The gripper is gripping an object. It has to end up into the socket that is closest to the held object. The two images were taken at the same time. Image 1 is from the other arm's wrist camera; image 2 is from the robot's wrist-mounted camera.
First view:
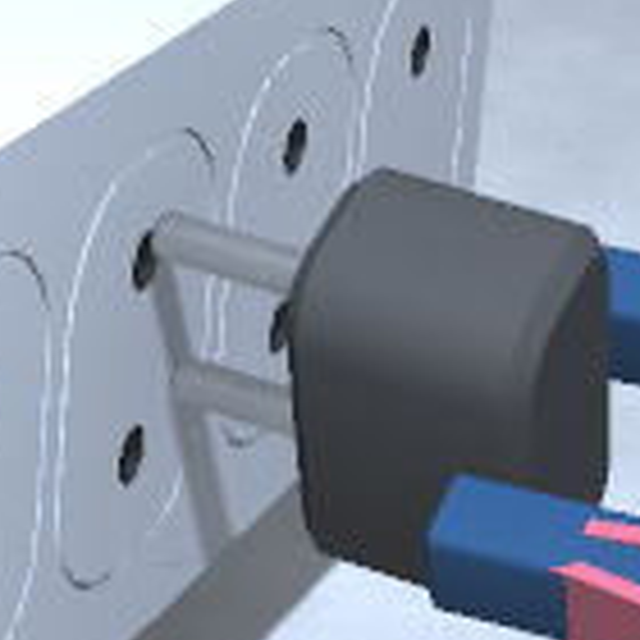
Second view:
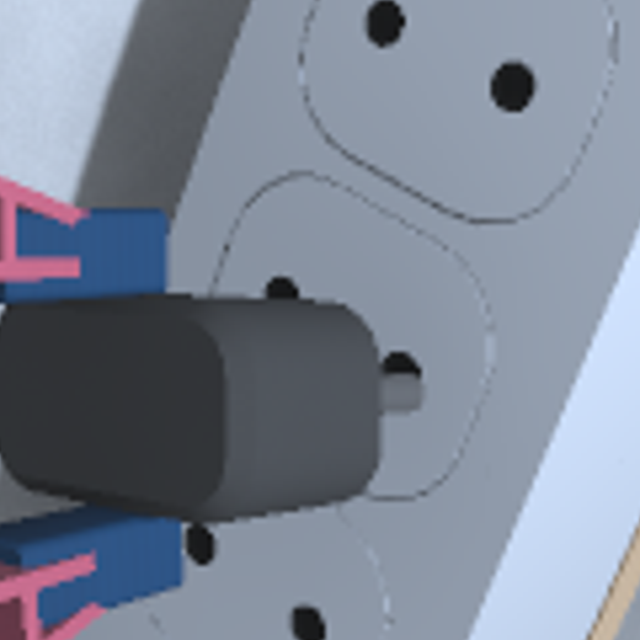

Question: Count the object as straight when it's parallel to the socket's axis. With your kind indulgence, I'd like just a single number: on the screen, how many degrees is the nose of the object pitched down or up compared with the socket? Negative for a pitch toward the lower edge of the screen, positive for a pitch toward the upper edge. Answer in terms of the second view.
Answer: -4°
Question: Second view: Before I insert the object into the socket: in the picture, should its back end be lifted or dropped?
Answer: Dropped
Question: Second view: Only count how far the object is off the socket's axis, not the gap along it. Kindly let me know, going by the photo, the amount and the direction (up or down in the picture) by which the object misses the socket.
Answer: Down, 6.0 mm
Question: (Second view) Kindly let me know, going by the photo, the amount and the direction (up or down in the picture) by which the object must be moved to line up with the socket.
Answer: Up, 6.0 mm
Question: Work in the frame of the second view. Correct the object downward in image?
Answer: No
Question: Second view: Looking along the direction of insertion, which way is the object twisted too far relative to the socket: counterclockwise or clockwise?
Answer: counterclockwise
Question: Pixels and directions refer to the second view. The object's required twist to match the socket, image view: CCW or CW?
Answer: CW
